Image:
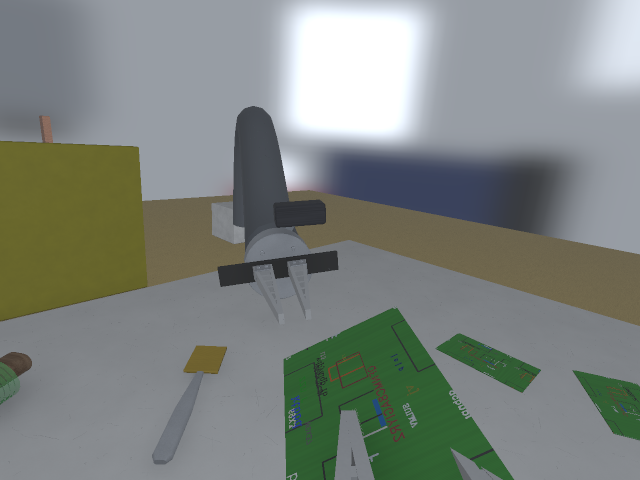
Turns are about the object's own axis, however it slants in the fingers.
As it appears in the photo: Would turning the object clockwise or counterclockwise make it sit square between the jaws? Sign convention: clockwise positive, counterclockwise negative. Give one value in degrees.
28
